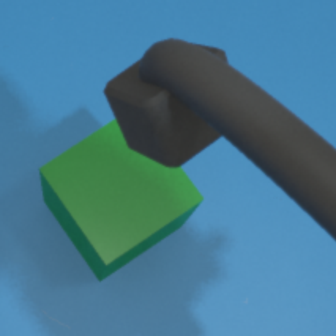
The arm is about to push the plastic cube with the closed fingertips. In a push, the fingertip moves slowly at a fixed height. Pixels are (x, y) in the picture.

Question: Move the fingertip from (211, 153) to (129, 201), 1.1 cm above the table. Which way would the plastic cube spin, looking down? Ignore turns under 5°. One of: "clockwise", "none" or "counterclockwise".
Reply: none
